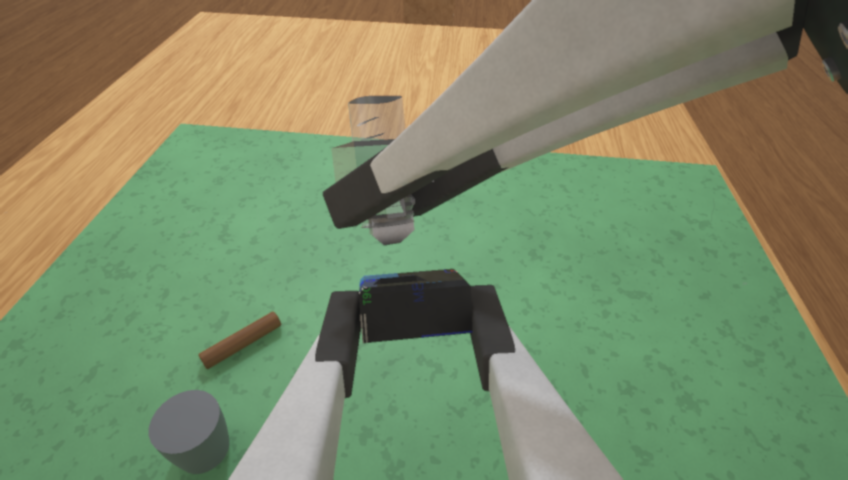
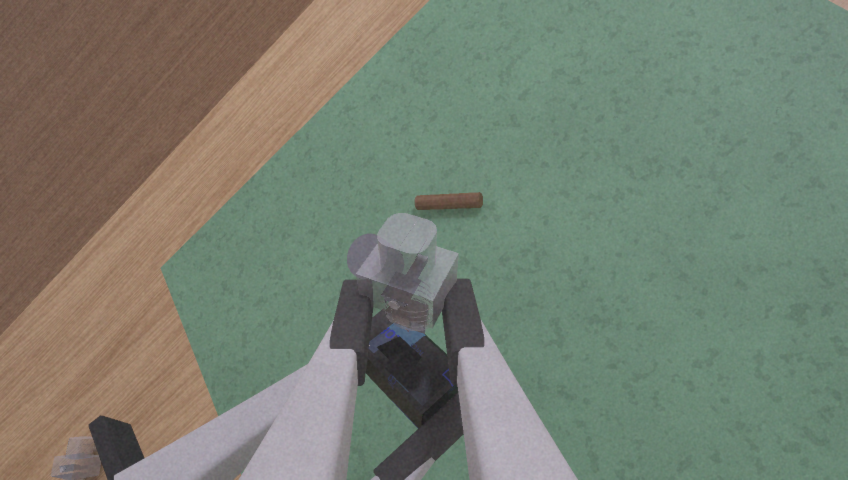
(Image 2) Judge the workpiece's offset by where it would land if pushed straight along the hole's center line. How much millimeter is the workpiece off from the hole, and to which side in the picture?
3.4 mm to the right
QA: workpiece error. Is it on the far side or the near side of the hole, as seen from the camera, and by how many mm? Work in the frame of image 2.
Far side, 5.3 mm
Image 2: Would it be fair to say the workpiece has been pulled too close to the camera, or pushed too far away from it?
pushed
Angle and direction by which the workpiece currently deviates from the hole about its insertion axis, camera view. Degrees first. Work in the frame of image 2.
22° counterclockwise
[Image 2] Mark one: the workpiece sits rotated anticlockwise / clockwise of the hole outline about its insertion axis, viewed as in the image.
anticlockwise
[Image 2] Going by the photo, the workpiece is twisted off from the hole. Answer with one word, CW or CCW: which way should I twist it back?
CW
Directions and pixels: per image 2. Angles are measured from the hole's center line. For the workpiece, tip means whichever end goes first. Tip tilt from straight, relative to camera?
2° toward the camera.
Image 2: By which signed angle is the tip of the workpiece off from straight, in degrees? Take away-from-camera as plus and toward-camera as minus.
-2°
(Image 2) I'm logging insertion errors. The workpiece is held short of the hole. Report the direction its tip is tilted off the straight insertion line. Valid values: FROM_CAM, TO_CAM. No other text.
TO_CAM
